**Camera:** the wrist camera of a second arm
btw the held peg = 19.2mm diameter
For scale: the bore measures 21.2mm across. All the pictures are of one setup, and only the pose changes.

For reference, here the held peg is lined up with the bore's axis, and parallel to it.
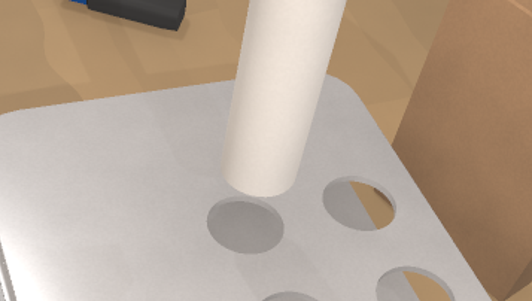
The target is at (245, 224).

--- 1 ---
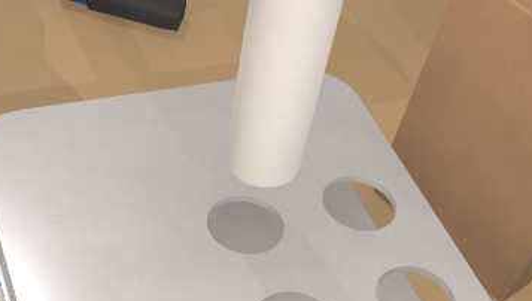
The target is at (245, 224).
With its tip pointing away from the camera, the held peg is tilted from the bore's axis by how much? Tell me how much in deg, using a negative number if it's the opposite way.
1
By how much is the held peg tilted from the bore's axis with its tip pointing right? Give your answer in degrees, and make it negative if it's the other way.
1

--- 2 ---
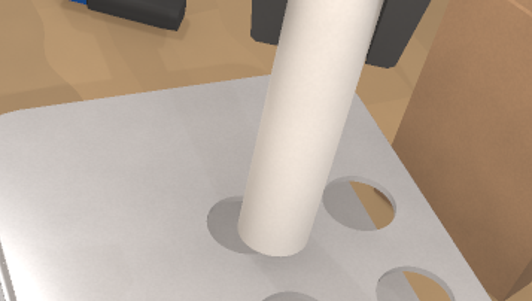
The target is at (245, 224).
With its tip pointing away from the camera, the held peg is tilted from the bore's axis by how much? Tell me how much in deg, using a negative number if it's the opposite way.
-5

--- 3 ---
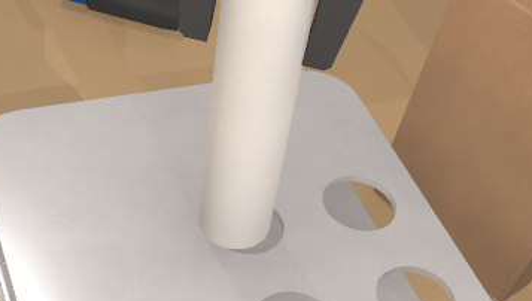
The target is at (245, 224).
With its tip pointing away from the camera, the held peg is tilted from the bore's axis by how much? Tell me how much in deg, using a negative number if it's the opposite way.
0
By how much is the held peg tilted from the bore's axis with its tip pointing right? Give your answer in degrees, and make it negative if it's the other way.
3

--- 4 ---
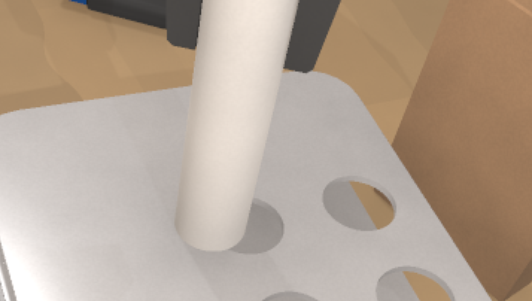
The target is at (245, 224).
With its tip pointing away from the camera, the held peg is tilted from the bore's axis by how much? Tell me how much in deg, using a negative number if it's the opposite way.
0
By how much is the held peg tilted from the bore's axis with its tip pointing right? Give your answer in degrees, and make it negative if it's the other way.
0

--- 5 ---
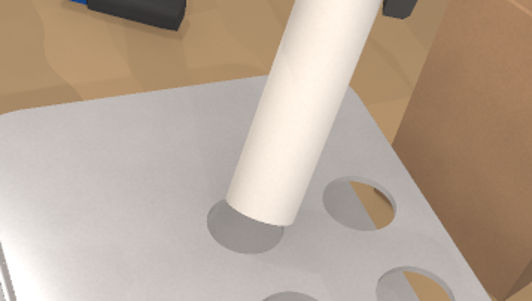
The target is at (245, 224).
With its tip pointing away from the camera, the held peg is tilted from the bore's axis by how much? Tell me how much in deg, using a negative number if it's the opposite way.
-28
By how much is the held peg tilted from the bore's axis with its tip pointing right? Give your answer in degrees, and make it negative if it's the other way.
-7

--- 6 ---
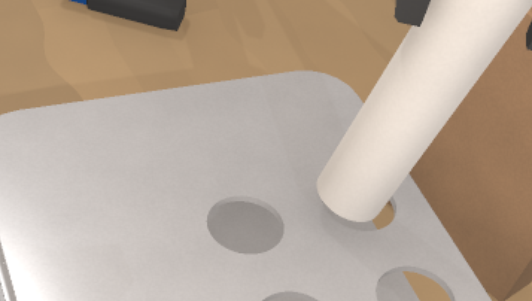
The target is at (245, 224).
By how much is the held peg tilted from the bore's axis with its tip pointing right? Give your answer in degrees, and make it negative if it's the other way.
-12

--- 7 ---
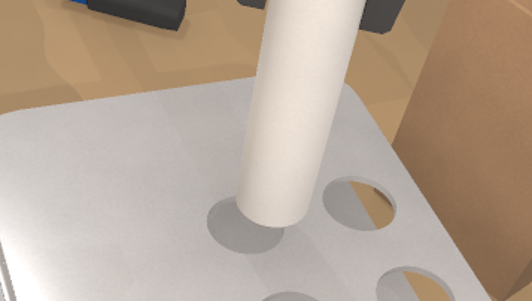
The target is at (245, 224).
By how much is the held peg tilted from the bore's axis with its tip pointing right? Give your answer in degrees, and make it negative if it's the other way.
1
